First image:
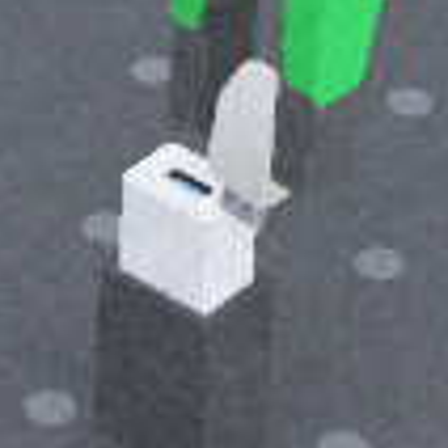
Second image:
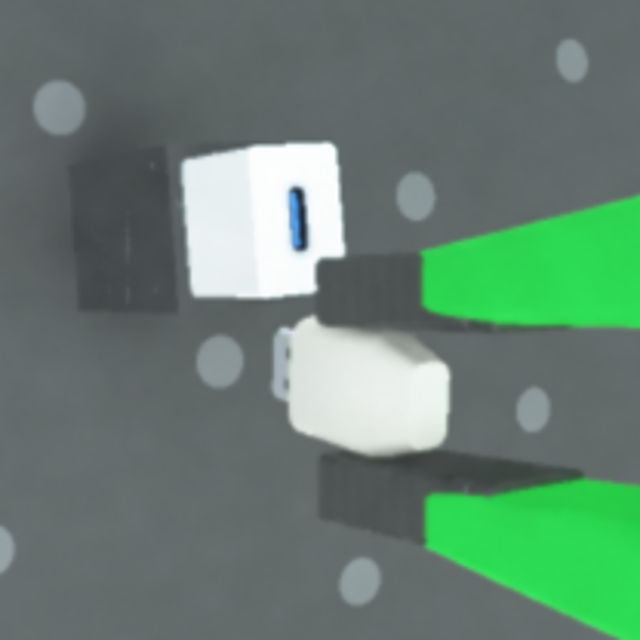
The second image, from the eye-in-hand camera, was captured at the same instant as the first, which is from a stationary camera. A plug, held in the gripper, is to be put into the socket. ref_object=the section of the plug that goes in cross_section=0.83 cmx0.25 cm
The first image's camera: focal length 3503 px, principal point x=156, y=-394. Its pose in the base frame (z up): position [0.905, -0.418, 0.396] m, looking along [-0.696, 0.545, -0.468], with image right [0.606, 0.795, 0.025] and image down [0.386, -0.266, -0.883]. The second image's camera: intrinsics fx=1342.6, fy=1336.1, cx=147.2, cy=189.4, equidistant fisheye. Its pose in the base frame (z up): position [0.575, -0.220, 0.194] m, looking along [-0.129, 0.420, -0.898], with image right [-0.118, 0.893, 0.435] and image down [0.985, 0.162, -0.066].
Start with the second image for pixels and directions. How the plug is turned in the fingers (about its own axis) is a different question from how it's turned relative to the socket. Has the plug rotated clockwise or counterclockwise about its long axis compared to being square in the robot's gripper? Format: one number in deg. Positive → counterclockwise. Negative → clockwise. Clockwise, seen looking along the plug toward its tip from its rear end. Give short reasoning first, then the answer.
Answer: Across its tip, its midline runs from x=280, y=397 to x=282, y=329
Square in the fingers, that would run from x=279, y=397 to x=282, y=329
So it's rolled about 1° counterclockwise
=> 1
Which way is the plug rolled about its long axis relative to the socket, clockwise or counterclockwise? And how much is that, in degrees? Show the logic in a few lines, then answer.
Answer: Across its tip, its midline runs from x=280, y=397 to x=282, y=329
Matched to the socket, that would run from x=281, y=397 to x=281, y=329
So it's rolled about 2° clockwise
=> 2° clockwise
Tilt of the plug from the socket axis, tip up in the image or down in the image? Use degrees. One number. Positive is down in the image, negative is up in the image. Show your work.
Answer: Tip at x=281, y=363
20 mm back along its center line: x=385, y=393
If it were straight, that would be at x=380, y=372
The difference has a component of 22.1 px down in the image
At about 9.45 px/mm, that's 22.1 / 9.45 = 2.3 mm
Its rear end leans asin(2.3 / 20) = 7° that way, so its tip points up in the image
=> -7
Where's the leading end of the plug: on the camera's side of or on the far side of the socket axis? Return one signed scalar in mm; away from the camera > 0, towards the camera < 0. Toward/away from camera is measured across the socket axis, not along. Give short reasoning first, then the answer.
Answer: The second image: tip at x=281, y=363, socket at x=298, y=219
The first image: tip at x=240, y=215, socket at x=189, y=182
Let g be the gap along the axis, d the offset away from the second image's camera, and s the offset downward in the second image
s ≈ 17.5 mm
In the second image it looks -3.4 mm out along the axis: 0.53 g + 0.84 d - 0.08 s = -3.4
In the first image it looks -4.7 mm out along the axis: 0.8 g + 0.44 d - 0.42 s = -4.7
Solving: g = 7.1 mm, d = -6.8 mm
=> -6.8
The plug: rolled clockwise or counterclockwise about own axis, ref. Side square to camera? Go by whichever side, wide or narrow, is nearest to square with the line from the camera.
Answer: Counterclockwise
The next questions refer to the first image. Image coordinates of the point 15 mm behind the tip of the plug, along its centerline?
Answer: x=254, y=141
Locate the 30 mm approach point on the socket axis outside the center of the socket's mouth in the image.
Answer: x=195, y=27
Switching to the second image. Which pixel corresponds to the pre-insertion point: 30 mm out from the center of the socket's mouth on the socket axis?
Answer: x=448, y=205
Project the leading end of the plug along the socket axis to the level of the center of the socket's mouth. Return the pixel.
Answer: x=251, y=360
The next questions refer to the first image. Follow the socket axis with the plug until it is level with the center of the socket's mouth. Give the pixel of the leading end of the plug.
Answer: x=238, y=251
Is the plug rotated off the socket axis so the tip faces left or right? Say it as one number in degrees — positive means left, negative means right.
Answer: 6
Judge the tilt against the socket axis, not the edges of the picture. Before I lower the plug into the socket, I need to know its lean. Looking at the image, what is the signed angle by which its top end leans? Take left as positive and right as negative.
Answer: -6°
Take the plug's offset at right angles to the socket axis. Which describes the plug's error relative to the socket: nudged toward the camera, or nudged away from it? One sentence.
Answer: It's nudged toward the camera.
